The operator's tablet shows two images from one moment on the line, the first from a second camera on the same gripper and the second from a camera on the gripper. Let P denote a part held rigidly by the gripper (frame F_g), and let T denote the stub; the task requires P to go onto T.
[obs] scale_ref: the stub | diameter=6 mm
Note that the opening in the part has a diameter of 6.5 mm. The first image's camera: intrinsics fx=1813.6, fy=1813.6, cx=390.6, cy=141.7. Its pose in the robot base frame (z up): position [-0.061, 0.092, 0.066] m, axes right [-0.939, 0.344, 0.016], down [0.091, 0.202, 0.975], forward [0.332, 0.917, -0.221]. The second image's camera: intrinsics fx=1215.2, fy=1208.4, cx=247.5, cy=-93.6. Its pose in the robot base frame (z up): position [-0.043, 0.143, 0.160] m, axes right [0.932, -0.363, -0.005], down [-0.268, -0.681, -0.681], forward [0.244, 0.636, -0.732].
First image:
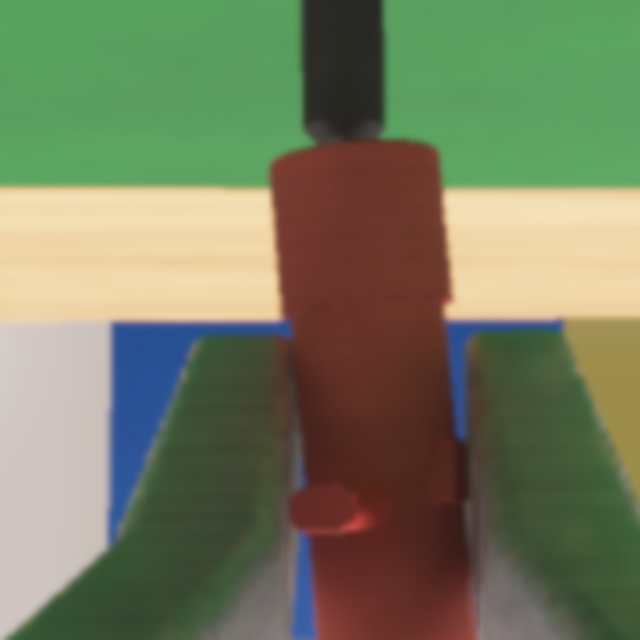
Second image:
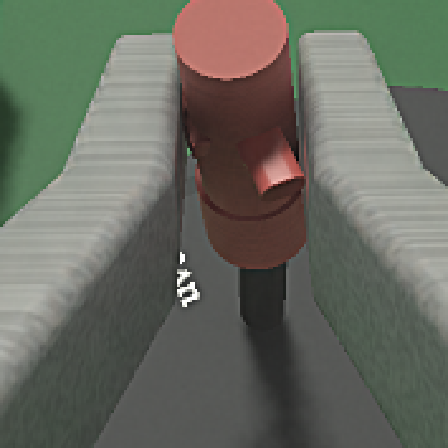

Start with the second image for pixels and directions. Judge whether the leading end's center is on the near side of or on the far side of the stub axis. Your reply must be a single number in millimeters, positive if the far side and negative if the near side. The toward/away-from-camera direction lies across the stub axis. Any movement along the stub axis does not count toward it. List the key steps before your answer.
The second image: leading end at [258, 222], stub at [263, 179]
The first image: leading end at [353, 156], stub at [344, 145]
Let g be the gap along the axis, d the offset away from the second image's camera, and s the offset to the right in the second image
s ≈ -0.6 mm
In the second image it looks -4.5 mm out along the axis: 0.5 g + 0.86 d = -4.5
In the first image it looks 0.8 mm out along the axis: 0.98 g + 0.22 d = 0.8
Solving: g = 2.3 mm, d = -6.6 mm
Answer: -6.6
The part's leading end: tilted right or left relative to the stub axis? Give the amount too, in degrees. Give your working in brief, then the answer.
Leading end at [258, 222]
30 mm back along its center line: [233, 56]
If it were straight, that would be at [258, 60]
The difference has a component of 25.4 px left
At about 11.03 px/mm, that's 25.4 / 11.03 = 2.3 mm
Its back end leans asin(2.3 / 30) = 4° that way, so its leading end points right
Answer: 4° right
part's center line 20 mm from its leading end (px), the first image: [380, 458]
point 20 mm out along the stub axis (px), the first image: [347, 430]
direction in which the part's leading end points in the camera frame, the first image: [-0.09, -0.98, 0.20]
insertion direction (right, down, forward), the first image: [-0.02, -0.98, 0.22]
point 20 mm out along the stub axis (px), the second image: [264, 78]
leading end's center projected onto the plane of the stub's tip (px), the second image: [258, 232]
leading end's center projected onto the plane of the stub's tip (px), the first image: [353, 123]
